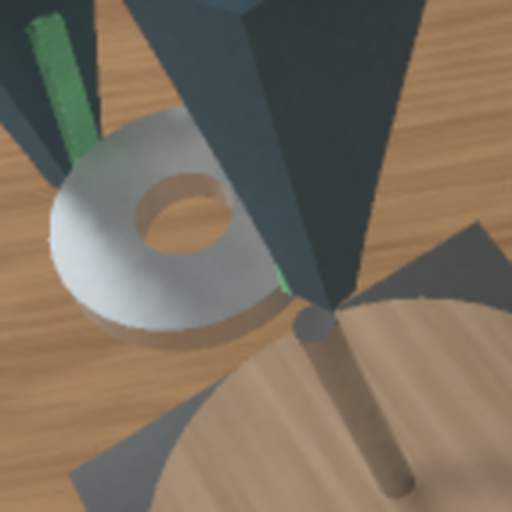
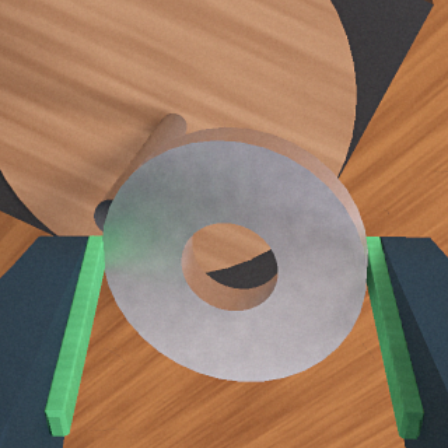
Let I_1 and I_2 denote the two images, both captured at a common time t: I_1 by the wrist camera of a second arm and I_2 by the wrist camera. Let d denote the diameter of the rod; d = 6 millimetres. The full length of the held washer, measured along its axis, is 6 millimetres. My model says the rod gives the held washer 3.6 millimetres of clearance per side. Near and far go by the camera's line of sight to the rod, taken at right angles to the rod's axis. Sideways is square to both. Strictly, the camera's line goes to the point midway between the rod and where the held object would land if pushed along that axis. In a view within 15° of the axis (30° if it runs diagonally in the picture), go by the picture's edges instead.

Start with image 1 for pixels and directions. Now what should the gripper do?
Swing the held washer's back end 5.2° left and 4.1° to the far side, pivoting on its leading end. Move the held washer 0.84 cm right and 1.78 cm to the near side. Then push it straight on.
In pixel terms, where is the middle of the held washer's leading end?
(193, 236)
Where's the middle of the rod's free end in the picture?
(314, 323)
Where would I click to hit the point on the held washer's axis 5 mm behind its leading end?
(185, 215)
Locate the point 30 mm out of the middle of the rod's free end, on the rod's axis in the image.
(244, 189)
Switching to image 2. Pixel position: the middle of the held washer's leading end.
(237, 247)
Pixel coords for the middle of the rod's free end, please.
(113, 217)
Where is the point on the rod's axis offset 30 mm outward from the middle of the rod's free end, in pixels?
(42, 324)
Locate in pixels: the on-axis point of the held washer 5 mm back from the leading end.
(230, 265)
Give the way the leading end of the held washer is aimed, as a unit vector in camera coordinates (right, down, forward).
[0.22, -0.31, 0.92]
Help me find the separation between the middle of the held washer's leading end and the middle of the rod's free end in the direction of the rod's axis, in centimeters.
0.63 cm
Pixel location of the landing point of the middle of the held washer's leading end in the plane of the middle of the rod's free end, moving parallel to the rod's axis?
(241, 229)
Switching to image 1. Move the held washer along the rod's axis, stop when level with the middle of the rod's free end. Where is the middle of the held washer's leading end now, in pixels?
(209, 262)
